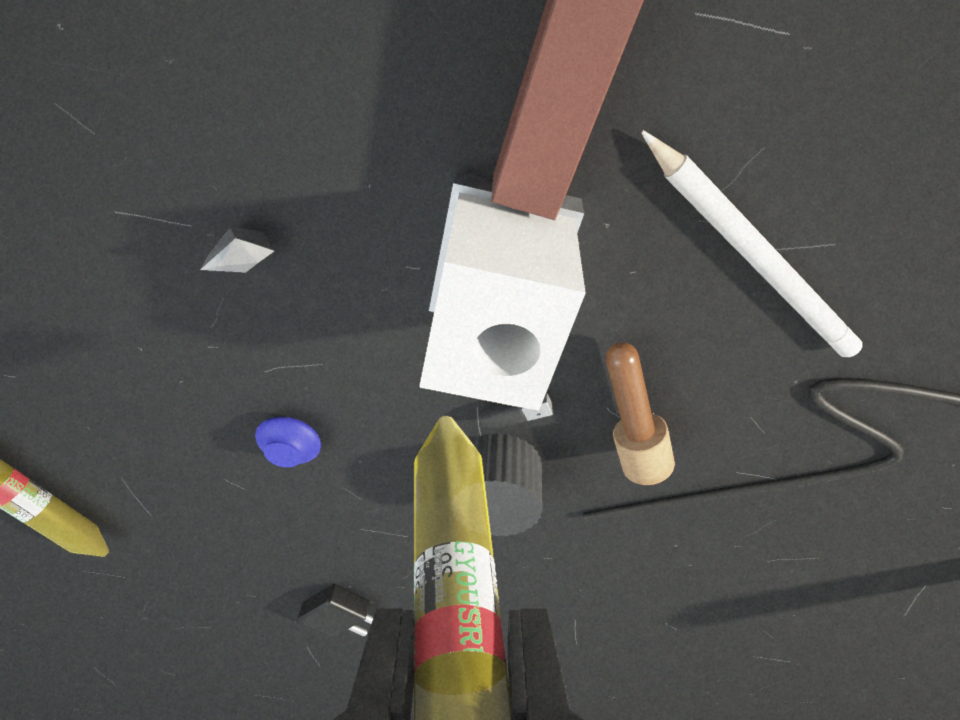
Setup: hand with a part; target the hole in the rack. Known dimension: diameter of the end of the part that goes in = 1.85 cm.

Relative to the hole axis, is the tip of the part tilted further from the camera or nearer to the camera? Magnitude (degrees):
Further, 3°
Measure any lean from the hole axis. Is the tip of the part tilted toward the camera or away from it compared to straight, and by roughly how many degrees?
Away from the camera, 3°
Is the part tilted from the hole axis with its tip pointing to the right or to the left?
Left
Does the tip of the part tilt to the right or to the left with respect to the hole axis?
Left
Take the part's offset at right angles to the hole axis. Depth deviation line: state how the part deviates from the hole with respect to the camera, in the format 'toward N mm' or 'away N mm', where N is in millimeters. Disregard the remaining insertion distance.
away 16.8 mm
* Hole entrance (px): [506, 350]
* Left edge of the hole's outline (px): [473, 347]
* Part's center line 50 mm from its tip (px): [454, 571]
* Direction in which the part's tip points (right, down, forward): [-0.09, -0.61, 0.79]
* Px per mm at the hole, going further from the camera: 2.6
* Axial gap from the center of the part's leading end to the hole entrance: 15.6 mm
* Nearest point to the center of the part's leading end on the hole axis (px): [505, 385]
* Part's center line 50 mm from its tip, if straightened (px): [423, 576]
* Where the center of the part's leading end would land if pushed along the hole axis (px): [450, 386]
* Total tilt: 9°
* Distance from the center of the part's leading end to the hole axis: 23.3 mm
